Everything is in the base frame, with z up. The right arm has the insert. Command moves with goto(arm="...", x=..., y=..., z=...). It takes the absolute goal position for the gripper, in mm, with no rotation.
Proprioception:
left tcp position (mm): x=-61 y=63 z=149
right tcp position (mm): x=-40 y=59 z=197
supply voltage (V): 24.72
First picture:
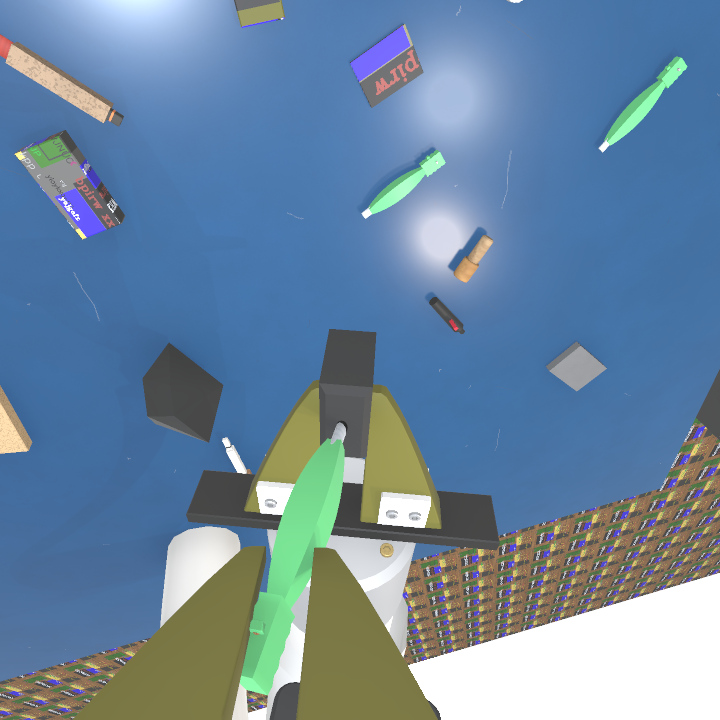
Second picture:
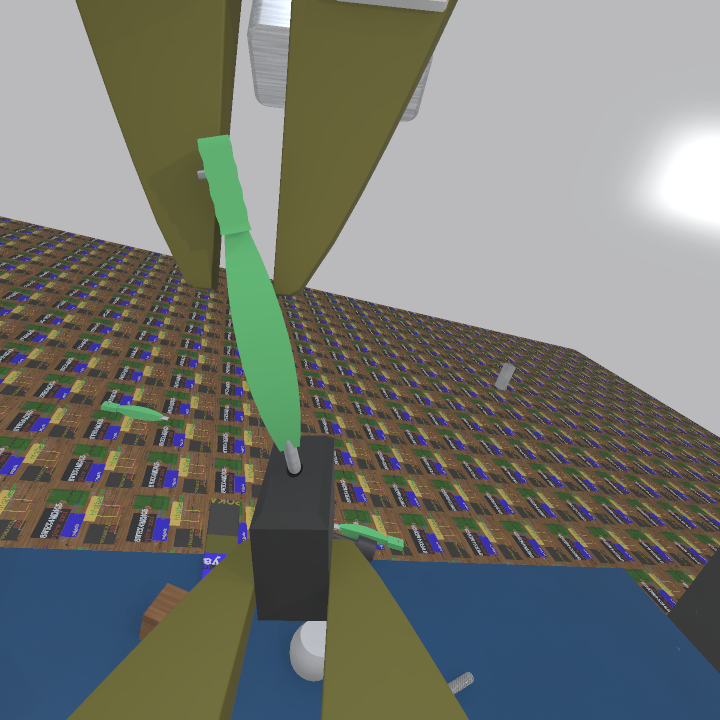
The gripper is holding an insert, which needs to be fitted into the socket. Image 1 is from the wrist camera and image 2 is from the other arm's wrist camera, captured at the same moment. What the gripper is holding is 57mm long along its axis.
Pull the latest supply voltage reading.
24.72 V
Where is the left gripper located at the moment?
x=-61 y=63 z=149
